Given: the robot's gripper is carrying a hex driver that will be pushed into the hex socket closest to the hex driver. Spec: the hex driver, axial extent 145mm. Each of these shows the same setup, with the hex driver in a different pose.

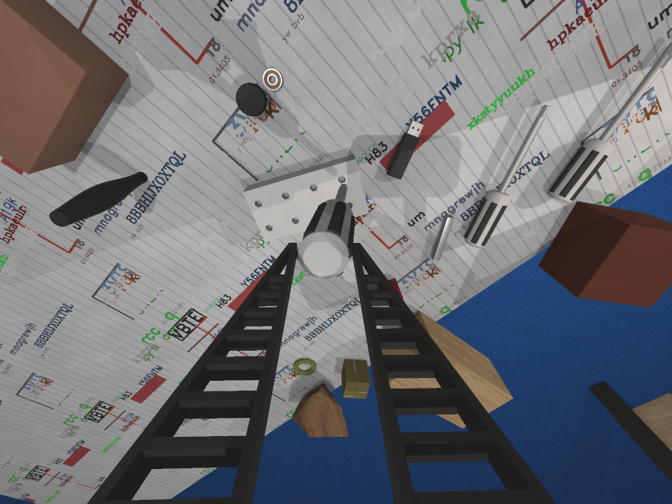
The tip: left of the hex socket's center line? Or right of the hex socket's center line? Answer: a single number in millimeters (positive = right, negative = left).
0.0

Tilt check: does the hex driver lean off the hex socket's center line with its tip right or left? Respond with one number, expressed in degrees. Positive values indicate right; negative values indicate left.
+6
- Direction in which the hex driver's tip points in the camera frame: [0.09, -0.41, 0.91]

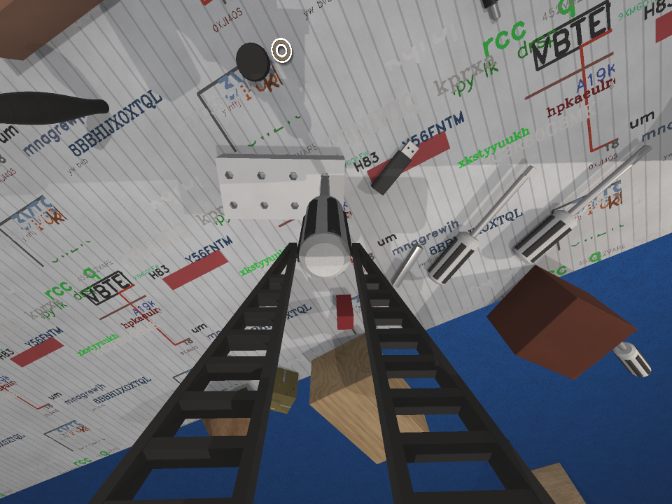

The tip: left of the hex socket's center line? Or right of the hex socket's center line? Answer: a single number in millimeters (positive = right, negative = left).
0.0

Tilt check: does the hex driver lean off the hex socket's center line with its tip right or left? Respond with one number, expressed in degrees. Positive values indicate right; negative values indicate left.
0
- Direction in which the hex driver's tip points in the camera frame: [-0.03, -0.46, 0.89]

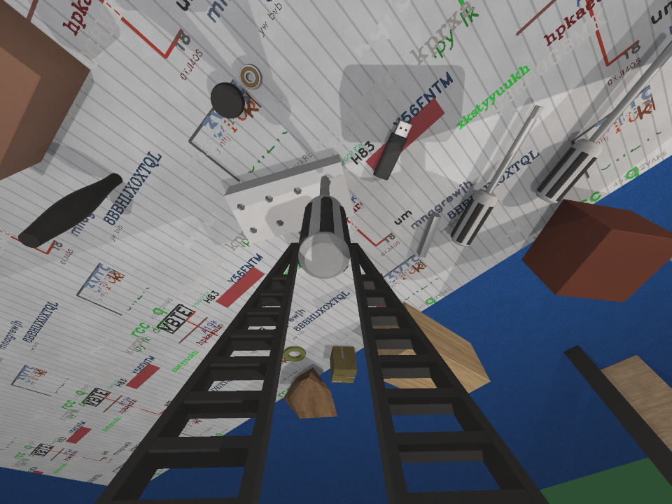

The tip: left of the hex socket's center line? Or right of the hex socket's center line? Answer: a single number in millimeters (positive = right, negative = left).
-1.4

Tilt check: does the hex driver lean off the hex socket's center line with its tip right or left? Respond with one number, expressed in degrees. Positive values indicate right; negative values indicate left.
+1
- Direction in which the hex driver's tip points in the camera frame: [-0.03, -0.46, 0.89]
